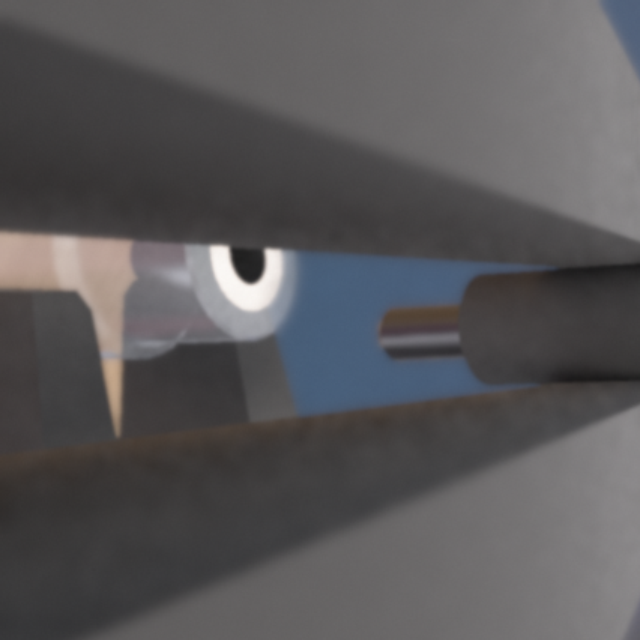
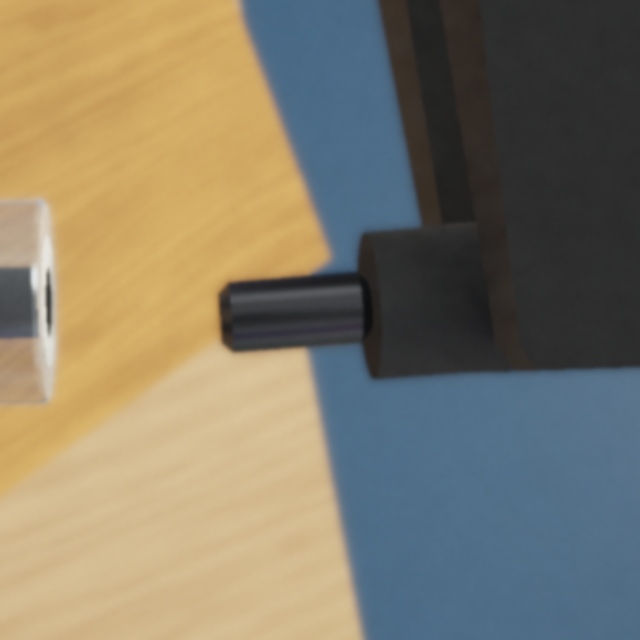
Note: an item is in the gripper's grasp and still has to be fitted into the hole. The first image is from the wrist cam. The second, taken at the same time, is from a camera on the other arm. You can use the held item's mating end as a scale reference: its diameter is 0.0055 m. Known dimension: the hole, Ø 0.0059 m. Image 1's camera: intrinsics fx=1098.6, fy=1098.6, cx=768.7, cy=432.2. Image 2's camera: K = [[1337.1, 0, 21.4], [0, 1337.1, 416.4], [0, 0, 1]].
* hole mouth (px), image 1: [247, 255]
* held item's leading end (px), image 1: [388, 335]
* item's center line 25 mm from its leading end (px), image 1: [621, 323]
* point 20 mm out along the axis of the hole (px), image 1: [432, 246]
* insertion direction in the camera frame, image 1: [-0.98, 0.01, 0.18]
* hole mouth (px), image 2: [48, 302]
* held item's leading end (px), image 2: [218, 318]
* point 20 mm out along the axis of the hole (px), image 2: [295, 297]
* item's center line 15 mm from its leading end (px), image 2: [423, 302]
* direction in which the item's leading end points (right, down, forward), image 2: [-0.99, 0.07, 0.10]
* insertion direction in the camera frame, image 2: [-0.99, 0.01, 0.12]
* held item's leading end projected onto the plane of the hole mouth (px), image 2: [37, 321]
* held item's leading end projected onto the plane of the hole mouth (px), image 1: [267, 339]
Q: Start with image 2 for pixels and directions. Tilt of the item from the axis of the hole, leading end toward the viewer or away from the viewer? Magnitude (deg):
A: toward, 1°
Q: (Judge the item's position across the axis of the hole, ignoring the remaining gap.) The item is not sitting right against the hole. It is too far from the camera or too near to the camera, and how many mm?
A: Too near to the camera, by 8.5 mm.
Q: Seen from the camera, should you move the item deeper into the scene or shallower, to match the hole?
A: Deeper
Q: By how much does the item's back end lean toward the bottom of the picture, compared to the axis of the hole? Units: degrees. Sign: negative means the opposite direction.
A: -4
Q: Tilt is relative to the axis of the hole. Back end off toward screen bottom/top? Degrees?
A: Toward screen top, 4°
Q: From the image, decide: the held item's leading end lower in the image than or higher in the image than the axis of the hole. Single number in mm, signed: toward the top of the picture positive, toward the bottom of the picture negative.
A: -1.5
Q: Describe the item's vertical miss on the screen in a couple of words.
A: Too far down
